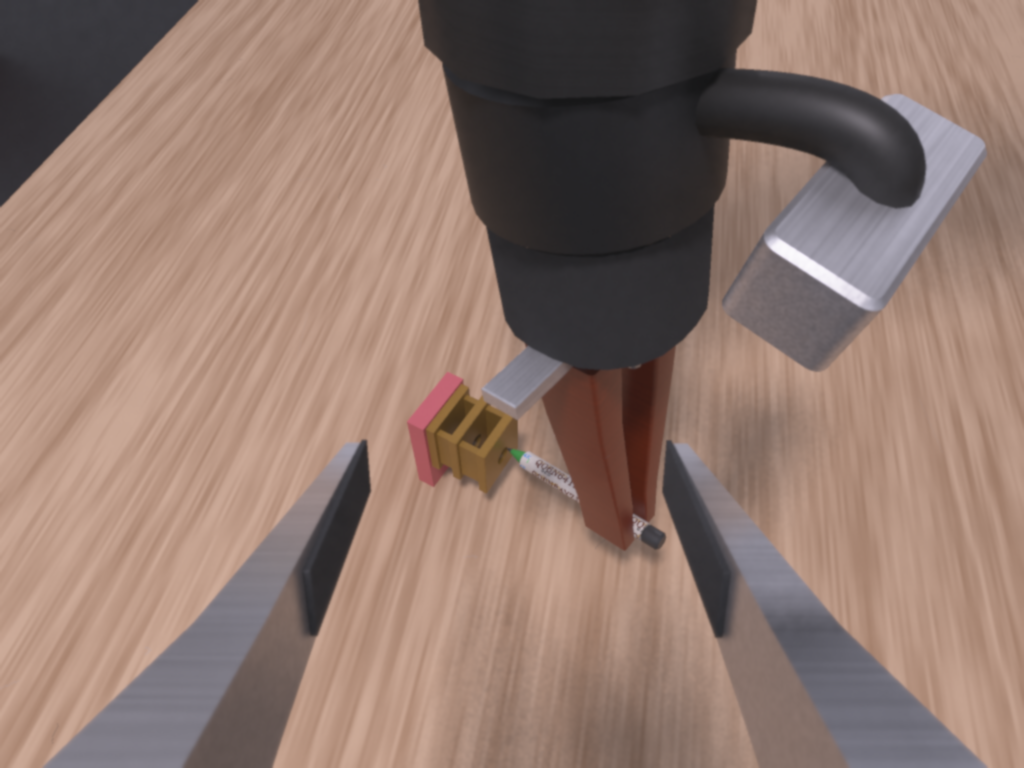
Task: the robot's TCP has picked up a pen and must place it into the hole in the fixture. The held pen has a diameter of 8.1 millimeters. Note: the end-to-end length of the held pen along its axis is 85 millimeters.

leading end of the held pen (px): [507, 448]
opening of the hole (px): [502, 455]
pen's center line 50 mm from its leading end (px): [593, 500]
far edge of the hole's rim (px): [505, 456]
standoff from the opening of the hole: 0.3 mm
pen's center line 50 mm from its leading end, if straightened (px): [603, 495]
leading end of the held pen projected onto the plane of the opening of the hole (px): [507, 448]

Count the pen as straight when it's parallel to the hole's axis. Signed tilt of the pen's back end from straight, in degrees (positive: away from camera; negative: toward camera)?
-14°

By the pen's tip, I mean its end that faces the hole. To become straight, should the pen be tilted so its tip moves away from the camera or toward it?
It should be tilted so its tip moves toward the camera.

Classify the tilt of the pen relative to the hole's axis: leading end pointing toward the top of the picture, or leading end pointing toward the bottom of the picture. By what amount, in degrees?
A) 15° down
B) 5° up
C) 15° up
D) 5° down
B

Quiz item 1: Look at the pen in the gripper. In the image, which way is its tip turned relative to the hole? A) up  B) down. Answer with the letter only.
A

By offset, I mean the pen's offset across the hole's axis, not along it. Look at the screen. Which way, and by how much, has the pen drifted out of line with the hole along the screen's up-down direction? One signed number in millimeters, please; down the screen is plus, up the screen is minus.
-4.0 mm

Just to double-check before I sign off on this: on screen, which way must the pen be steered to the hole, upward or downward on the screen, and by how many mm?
Downward, 4.0 mm
